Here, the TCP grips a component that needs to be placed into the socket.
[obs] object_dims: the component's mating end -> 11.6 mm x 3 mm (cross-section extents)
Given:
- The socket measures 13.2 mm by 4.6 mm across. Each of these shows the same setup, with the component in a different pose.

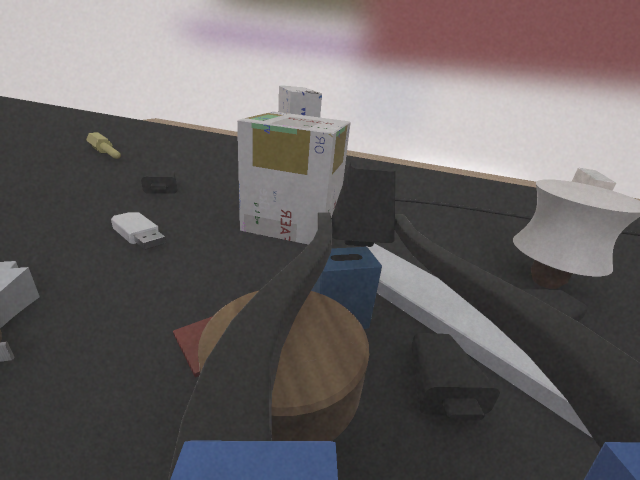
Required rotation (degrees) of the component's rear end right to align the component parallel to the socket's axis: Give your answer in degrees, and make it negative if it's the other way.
-1
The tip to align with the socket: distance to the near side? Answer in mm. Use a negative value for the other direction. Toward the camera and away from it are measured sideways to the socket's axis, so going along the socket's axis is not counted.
+1
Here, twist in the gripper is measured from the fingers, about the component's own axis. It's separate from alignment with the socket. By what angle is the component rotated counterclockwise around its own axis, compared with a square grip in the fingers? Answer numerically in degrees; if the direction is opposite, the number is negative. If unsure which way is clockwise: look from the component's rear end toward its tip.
0
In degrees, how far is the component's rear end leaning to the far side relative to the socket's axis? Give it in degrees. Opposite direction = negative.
-4
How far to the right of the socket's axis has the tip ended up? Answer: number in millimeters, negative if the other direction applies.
+4
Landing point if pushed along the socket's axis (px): (356, 257)
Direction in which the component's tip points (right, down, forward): [-0.09, 0.85, 0.52]
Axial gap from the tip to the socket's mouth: 6 mm

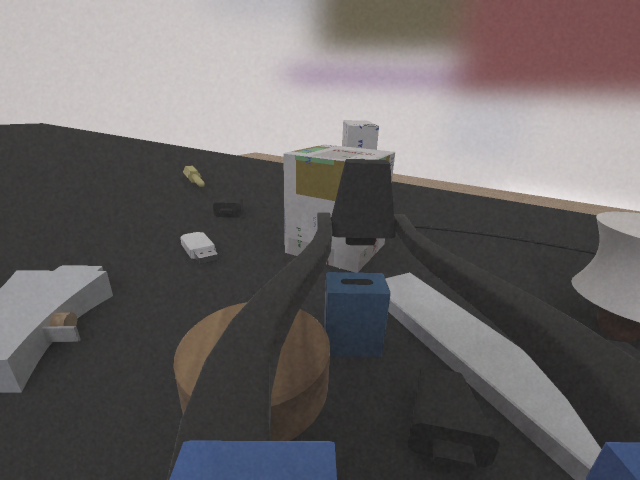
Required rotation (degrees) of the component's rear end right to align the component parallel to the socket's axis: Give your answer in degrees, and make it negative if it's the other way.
0
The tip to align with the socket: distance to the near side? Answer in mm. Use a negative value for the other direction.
0
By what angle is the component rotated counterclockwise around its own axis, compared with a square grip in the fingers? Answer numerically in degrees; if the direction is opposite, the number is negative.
0
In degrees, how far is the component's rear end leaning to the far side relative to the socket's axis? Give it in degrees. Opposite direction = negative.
0
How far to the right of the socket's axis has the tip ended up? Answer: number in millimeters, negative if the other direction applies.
0
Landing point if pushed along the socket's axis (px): (356, 281)
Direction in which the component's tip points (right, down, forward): [-0.03, 0.92, 0.40]
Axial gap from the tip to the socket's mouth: 17 mm

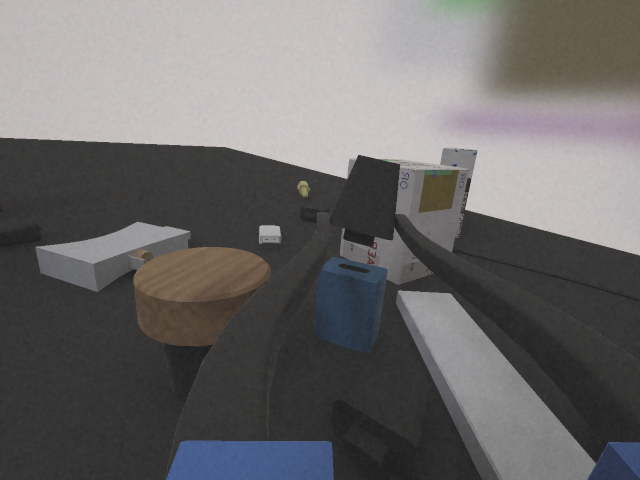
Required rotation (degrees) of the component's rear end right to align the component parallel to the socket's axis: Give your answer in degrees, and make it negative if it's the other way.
-8
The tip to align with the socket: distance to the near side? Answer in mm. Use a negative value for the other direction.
-4
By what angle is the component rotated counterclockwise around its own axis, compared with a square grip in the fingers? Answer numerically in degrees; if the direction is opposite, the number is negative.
-14
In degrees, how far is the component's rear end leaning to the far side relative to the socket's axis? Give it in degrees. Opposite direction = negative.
+4
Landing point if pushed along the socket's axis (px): (354, 272)
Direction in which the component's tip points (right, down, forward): [-0.22, 0.94, 0.25]
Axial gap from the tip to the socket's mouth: 12 mm

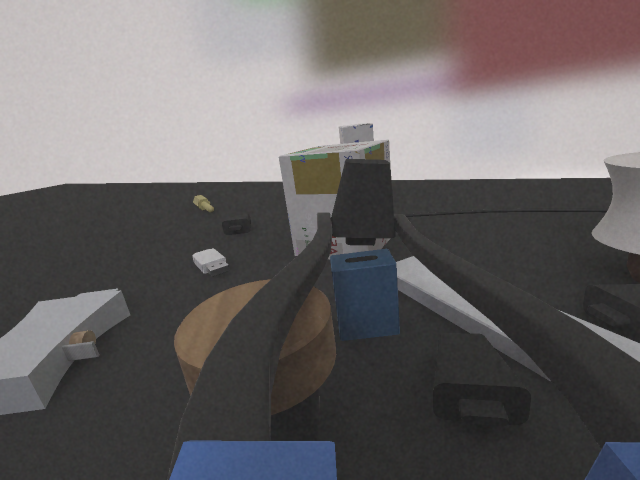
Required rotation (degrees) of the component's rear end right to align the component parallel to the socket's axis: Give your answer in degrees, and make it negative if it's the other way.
-9
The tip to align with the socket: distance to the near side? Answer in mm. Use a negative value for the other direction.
-2
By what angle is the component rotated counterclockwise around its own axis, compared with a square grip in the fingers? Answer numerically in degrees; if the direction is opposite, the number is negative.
0
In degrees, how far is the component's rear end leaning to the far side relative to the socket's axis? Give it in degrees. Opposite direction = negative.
-3
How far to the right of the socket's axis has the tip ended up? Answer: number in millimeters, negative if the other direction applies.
0
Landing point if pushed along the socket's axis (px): (361, 260)
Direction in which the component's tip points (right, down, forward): [-0.03, 0.92, 0.40]
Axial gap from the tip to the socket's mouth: 7 mm

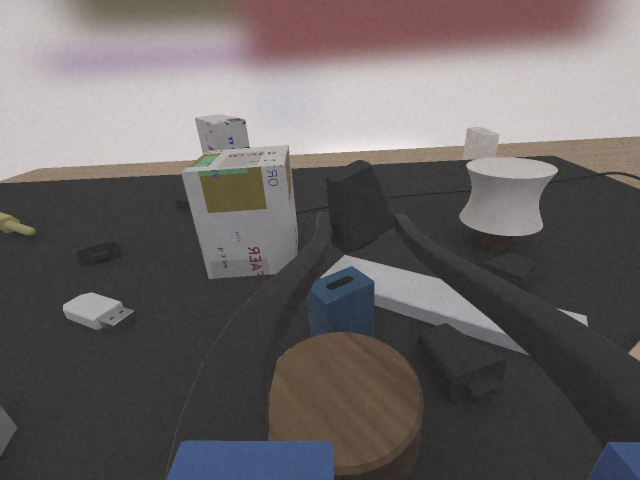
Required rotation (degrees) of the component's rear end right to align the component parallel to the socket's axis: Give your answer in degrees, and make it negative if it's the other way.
+11
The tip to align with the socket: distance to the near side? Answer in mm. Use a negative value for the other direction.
+2
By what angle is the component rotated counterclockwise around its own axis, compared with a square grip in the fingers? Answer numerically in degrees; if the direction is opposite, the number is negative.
+29
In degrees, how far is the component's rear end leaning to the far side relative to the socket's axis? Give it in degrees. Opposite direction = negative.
-9
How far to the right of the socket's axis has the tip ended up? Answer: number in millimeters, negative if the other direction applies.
+11
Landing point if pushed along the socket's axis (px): (365, 280)
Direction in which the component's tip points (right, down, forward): [0.27, 0.79, 0.55]
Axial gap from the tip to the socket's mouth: 17 mm

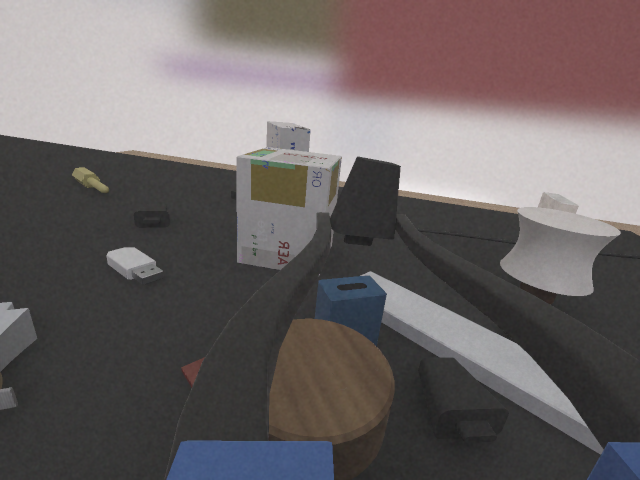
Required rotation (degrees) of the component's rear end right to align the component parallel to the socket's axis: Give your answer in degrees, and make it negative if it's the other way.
-6
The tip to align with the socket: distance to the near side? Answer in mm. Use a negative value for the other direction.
-2
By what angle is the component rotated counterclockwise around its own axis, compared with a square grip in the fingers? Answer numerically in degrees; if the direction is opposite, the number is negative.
+13
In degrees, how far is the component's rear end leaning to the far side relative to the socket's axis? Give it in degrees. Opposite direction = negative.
+3
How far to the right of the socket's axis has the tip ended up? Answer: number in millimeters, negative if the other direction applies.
0
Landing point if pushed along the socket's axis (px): (351, 288)
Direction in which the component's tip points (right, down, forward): [-0.20, 0.92, 0.34]
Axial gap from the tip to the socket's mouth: 20 mm

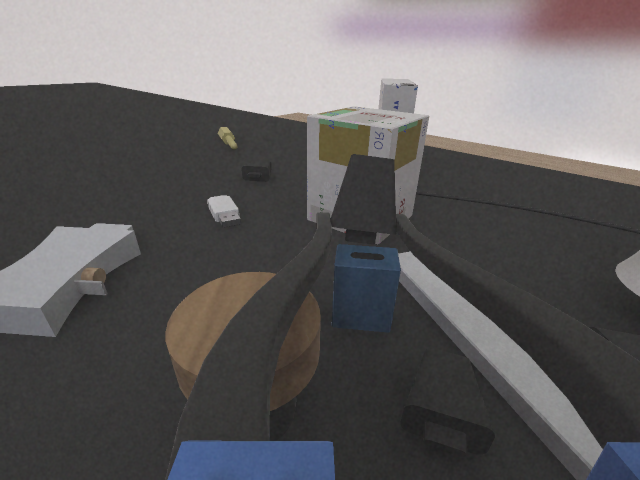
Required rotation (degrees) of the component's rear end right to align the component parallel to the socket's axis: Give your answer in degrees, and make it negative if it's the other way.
-3
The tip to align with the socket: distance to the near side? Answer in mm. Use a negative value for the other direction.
-2
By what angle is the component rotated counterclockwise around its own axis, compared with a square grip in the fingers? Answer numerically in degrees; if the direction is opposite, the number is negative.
+1
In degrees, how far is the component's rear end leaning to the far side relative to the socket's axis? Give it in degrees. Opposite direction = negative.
+20
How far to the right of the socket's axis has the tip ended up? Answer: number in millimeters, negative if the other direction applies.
-3
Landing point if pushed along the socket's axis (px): (358, 257)
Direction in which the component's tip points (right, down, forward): [-0.12, 0.98, 0.18]
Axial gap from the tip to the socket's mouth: 7 mm

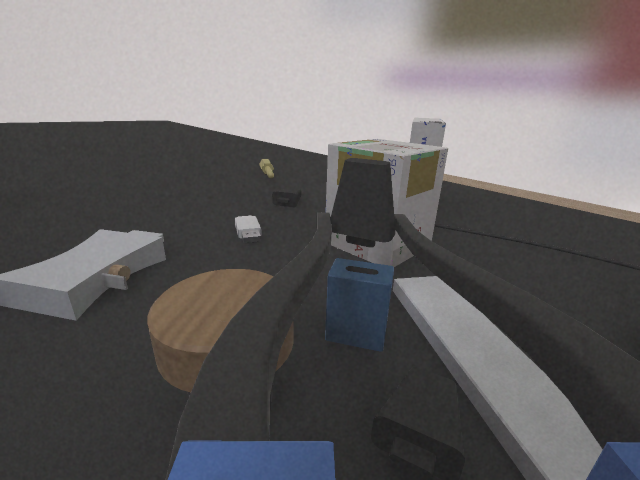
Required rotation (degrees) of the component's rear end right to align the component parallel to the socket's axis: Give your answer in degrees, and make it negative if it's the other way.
0
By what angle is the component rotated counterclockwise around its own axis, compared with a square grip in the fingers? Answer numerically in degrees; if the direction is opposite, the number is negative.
-26
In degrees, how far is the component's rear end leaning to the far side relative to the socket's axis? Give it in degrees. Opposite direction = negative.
0
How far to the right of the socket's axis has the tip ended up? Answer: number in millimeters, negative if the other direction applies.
-2
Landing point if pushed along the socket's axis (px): (357, 270)
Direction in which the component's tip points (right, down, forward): [-0.03, 0.92, 0.40]
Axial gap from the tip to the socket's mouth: 11 mm
